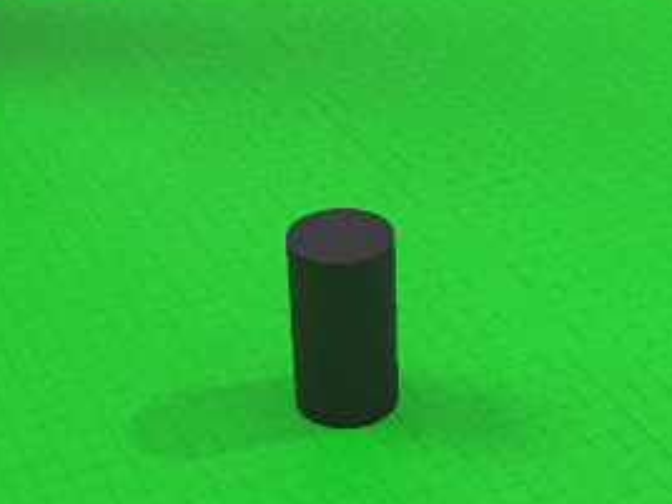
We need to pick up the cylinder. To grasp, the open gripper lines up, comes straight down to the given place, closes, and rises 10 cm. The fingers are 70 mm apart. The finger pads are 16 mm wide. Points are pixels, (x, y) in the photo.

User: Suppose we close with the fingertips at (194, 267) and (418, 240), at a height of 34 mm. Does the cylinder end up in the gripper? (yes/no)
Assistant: no
